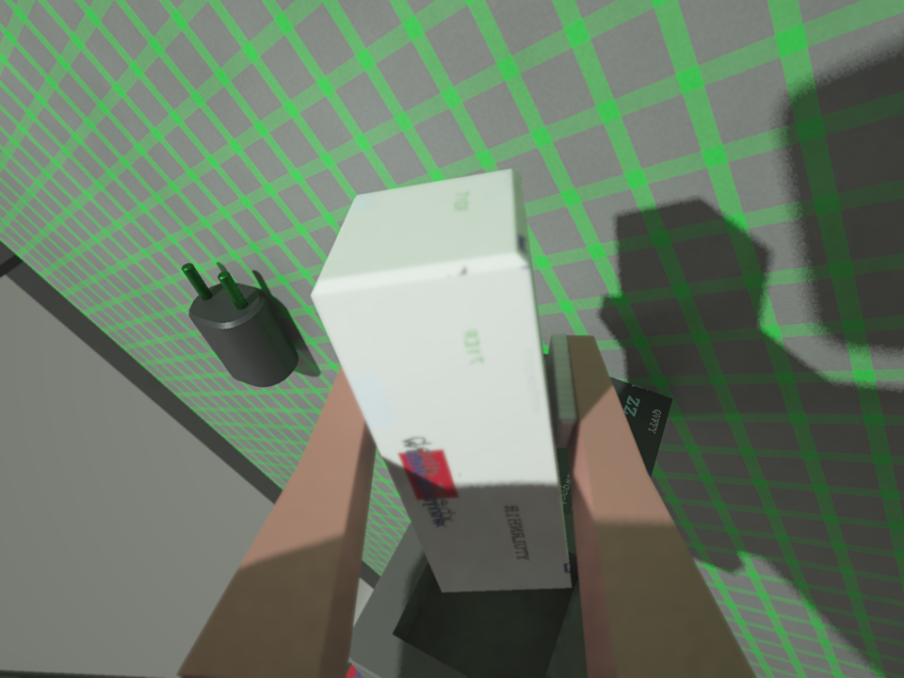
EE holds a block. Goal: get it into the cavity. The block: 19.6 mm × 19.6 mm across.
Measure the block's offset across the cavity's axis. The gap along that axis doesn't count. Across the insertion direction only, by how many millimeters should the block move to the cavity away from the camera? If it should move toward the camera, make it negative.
-5.7 mm
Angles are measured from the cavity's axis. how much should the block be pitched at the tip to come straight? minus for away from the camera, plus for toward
-9°
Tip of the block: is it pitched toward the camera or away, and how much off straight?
Toward, 9°
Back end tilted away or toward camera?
away
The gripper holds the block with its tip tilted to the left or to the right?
The tip is tilted to the right.
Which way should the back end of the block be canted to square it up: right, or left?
It should be canted right.
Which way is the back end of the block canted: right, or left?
It's canted left.
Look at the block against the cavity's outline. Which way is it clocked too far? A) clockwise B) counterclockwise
B
